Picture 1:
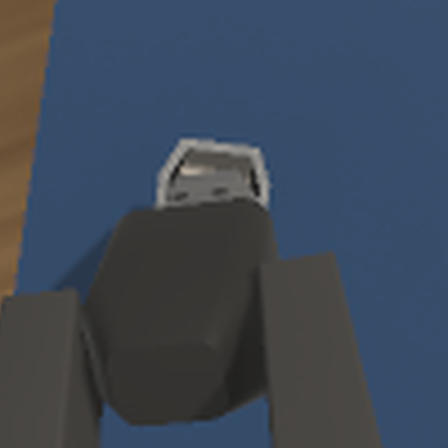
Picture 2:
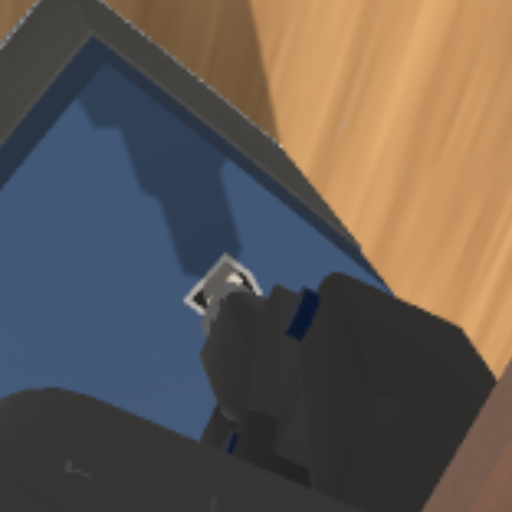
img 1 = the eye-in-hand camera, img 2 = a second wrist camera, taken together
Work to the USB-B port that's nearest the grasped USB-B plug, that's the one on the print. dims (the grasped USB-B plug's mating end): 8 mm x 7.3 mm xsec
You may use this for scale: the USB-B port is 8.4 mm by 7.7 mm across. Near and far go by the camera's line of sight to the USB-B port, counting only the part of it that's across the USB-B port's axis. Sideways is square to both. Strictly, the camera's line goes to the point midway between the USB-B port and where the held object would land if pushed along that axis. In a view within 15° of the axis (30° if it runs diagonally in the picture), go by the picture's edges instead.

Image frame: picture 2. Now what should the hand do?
Swing the grasped USB-B plug's back end 5.3° away from the camera, pivoting on its tip. Twist it 18.0° clockwise, as seen from its back end. Then push it straight in.

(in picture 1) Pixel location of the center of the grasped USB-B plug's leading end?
(213, 206)

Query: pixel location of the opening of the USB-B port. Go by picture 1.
(213, 189)

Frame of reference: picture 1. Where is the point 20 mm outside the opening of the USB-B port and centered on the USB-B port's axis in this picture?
(205, 261)

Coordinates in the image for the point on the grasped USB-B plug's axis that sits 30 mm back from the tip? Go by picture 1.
(175, 355)

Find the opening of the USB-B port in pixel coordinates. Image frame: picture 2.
(225, 293)

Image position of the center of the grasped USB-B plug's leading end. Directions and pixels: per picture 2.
(231, 307)

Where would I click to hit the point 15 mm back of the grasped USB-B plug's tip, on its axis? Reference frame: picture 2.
(250, 344)

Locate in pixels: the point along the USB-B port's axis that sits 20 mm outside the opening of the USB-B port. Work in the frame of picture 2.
(254, 351)

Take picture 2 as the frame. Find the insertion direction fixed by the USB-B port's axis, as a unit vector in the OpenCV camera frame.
[-0.18, -0.52, 0.83]

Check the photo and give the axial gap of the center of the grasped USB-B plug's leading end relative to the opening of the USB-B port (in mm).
5.0 mm

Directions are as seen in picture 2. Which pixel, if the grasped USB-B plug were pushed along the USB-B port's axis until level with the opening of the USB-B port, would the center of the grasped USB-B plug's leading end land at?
(224, 293)

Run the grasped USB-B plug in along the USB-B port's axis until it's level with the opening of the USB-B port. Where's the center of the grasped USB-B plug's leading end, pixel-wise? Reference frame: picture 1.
(215, 190)
